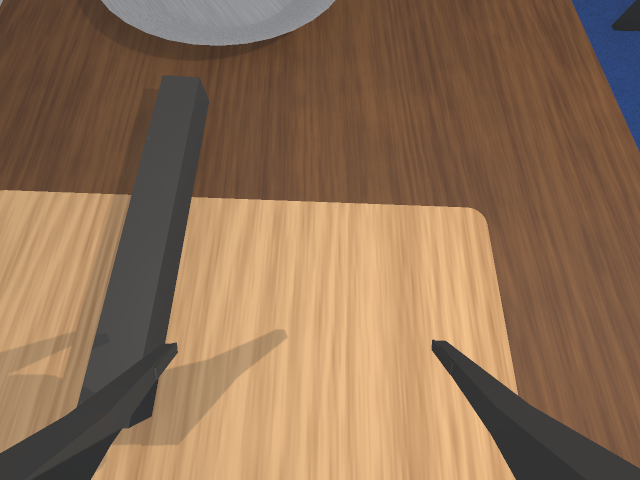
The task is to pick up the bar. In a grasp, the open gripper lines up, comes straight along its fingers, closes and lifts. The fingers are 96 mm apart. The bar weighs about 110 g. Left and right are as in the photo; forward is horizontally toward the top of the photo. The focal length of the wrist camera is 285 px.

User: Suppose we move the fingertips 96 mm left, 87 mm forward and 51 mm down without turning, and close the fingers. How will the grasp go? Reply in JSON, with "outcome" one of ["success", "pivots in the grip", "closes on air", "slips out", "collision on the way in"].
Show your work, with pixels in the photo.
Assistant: Open fingertips: (79, 196) and (234, 198)
Their height above the table: 16 mm
Way in: clear.
The fingers overlap it by 8 mm from their tips.
Width at the pads: 26 mm
Once gripped, the pads press on it head-on.
Weight: about 110 g
Center of mass: (157, 222)
The pads can hold that.
Answer: {"outcome": "success"}

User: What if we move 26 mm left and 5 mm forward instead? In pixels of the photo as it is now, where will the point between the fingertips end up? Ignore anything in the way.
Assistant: (239, 332)
